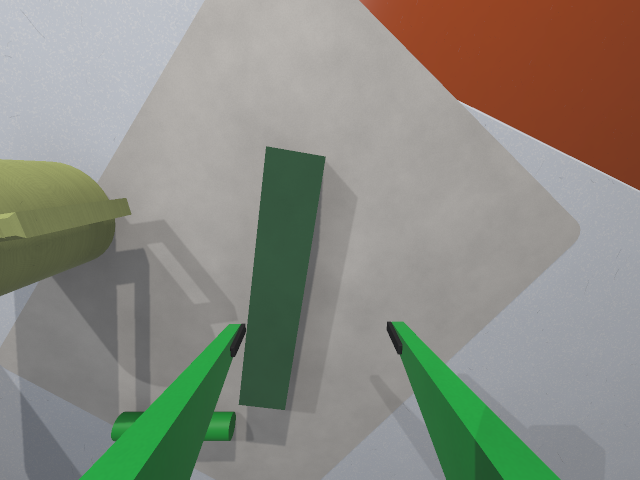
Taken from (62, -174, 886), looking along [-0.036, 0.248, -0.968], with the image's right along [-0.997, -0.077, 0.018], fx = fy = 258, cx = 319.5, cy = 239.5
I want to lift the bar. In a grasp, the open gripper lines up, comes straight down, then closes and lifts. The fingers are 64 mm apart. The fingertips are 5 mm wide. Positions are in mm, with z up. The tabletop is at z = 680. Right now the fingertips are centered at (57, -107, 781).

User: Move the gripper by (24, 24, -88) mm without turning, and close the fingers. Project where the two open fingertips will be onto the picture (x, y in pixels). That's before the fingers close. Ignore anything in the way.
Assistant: (244, 288) and (323, 287)

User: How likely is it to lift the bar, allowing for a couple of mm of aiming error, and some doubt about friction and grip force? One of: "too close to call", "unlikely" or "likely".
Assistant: likely

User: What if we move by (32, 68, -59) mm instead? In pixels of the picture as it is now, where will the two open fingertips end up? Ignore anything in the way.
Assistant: (222, 360) and (309, 358)

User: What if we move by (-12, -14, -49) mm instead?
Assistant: (285, 263) and (387, 262)

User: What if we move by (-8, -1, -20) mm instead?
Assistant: (271, 304) and (391, 302)

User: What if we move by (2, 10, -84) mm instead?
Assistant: (271, 276) and (354, 275)

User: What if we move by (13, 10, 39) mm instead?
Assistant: (173, 423) and (375, 419)

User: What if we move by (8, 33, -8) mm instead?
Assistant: (234, 373) and (359, 371)

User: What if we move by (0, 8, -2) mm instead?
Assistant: (246, 340) and (383, 338)

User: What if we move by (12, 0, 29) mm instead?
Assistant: (189, 373) and (374, 370)
